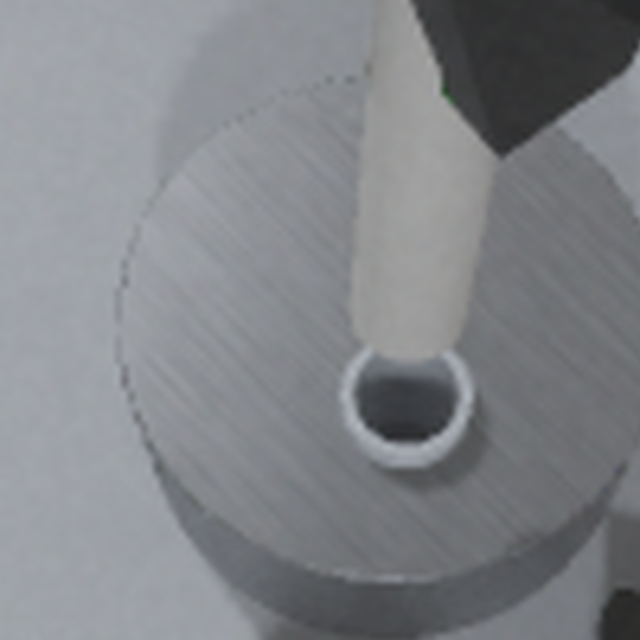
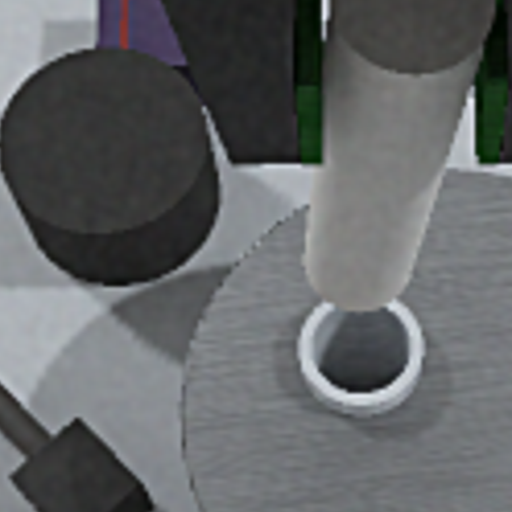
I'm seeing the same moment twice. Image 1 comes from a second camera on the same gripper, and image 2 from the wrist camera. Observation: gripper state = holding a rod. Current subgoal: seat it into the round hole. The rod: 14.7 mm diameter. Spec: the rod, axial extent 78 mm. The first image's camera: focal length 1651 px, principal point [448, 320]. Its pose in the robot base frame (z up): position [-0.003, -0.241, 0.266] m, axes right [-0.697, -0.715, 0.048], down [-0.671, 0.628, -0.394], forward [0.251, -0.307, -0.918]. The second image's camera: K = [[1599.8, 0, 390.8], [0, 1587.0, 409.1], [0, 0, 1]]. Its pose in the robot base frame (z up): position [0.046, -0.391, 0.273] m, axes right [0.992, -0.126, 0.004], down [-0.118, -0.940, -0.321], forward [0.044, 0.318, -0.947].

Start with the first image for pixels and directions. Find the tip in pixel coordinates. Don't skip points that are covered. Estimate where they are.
[407, 311]
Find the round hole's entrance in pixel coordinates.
[406, 394]
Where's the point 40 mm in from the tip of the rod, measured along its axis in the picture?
[434, 117]
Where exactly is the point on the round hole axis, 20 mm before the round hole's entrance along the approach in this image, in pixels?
[410, 341]
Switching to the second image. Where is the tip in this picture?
[358, 260]
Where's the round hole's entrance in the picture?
[361, 347]
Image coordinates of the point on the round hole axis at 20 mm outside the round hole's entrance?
[359, 296]
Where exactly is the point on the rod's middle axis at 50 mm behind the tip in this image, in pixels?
[387, 118]
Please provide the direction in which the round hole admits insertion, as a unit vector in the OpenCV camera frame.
[0.00, 0.32, 0.95]
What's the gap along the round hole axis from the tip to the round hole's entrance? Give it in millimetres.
30.9 mm
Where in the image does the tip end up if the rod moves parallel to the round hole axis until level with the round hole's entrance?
[361, 342]
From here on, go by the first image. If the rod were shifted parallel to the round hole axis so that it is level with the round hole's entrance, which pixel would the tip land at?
[402, 397]
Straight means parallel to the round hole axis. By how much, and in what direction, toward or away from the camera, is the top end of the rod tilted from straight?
8° away from the camera
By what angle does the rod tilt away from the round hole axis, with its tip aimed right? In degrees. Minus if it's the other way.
-2
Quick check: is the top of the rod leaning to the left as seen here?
No.
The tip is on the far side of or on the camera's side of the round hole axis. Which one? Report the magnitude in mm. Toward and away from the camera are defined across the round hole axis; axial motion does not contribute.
camera's side, 0.5 mm
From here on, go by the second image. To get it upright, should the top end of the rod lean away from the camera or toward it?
away
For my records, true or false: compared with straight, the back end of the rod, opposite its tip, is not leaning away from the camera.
True
